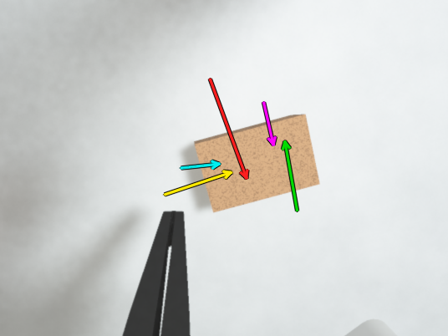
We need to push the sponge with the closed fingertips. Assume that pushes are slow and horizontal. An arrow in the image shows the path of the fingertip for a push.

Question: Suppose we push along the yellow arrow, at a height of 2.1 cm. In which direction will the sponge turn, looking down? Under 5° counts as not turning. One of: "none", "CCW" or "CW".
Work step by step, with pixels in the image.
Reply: The push goes from (165, 194) to (231, 172).
In the image, it goes mostly right.
The center of mass is at (253, 161).
The push's line passes through the center of mass.
Pushing right, through the center of mass, slides it with almost no turn.
Answer: none
